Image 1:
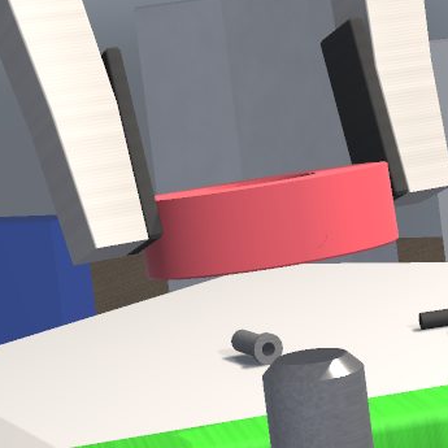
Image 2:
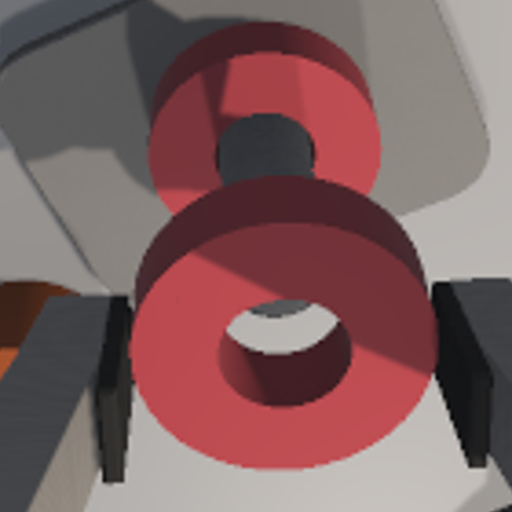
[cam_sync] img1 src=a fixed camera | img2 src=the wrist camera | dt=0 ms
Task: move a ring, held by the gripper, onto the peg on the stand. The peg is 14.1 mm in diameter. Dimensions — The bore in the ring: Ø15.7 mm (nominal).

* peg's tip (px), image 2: x=277, y=286
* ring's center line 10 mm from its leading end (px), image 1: x=262, y=187
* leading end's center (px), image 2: x=280, y=302
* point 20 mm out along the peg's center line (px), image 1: x=293, y=211
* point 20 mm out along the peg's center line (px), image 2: x=286, y=386
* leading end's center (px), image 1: x=272, y=257
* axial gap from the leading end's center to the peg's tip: 13.1 mm
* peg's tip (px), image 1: x=311, y=356
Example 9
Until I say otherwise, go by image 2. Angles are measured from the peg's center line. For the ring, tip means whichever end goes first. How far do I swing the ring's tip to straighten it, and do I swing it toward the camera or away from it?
4°, toward the camera
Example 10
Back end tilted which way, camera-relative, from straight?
Toward the camera.
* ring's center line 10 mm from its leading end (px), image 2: x=284, y=350
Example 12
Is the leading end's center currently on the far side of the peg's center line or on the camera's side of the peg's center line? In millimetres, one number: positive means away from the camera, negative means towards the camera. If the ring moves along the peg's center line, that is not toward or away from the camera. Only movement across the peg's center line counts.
-7.7
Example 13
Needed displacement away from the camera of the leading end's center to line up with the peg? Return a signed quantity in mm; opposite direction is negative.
7.7
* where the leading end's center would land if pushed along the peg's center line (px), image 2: x=274, y=239
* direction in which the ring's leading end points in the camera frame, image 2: [0.01, -0.56, 0.83]
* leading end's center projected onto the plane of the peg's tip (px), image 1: x=284, y=349
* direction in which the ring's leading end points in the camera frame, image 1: [0.15, 0.99, -0.03]
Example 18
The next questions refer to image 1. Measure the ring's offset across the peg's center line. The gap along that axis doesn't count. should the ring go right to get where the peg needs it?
yes
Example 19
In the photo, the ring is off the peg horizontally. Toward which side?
The left side
